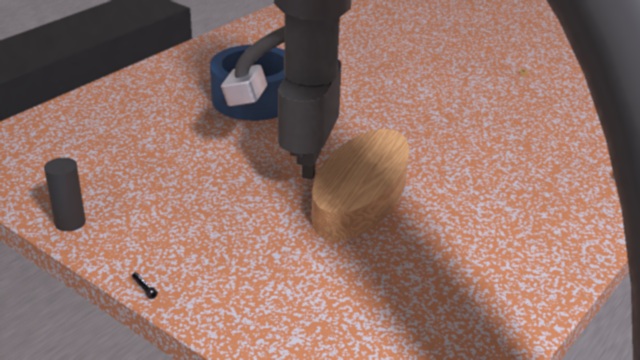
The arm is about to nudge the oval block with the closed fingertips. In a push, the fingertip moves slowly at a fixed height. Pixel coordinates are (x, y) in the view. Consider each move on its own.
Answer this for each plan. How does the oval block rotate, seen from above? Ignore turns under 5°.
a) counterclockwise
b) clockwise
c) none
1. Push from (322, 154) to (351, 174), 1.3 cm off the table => c
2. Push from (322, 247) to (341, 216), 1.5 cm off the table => c
